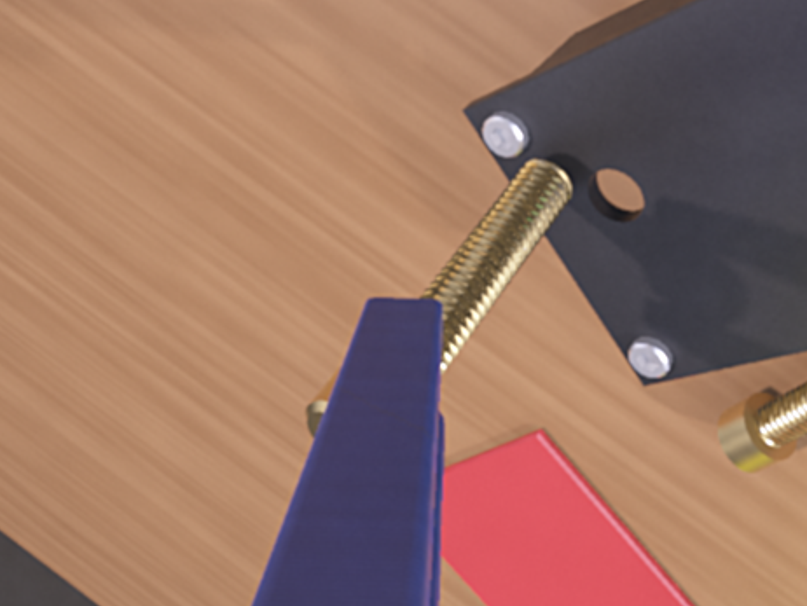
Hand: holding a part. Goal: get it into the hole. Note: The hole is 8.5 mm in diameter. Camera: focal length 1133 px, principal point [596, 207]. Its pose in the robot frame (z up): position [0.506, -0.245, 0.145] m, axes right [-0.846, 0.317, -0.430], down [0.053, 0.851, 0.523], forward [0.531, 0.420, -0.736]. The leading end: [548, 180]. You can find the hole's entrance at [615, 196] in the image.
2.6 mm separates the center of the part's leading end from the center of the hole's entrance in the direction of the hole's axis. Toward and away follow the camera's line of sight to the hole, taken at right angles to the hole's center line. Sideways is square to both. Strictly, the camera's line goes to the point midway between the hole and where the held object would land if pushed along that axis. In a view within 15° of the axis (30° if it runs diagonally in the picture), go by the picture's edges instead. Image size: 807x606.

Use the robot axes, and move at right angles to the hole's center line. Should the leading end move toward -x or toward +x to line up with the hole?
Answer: -x

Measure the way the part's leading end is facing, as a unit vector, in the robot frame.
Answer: [-0.06, -0.12, -0.99]

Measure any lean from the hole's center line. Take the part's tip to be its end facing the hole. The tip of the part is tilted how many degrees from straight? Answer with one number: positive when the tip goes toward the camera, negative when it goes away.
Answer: +7°

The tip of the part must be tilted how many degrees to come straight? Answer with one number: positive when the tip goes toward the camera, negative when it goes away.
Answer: -7°

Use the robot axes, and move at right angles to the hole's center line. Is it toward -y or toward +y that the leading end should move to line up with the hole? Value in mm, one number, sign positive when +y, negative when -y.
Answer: 5

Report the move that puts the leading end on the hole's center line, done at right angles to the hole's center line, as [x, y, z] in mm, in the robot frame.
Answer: [-7.9, 4.6, 0.0]

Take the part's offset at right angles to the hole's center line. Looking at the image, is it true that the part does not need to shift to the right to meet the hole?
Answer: No

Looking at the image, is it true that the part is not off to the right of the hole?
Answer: Yes
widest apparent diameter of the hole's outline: 62 px
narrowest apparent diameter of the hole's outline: 46 px
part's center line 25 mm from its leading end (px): [454, 304]
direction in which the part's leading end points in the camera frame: [0.44, -0.63, 0.65]
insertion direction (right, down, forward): [0.43, -0.52, 0.74]
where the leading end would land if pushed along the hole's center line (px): [556, 171]
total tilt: 8°
